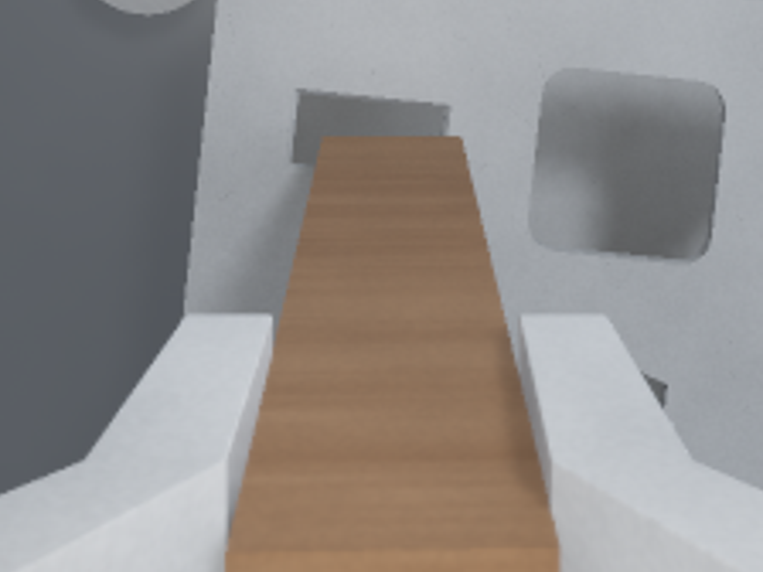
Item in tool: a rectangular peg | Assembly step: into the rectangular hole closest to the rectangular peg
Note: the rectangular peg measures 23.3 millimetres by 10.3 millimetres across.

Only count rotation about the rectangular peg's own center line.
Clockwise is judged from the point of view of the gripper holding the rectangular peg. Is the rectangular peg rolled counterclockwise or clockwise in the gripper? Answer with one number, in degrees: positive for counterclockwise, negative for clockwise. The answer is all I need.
0
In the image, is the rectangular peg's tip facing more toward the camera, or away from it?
Away
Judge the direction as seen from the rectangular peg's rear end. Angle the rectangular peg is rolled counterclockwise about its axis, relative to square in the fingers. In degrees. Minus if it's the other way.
0
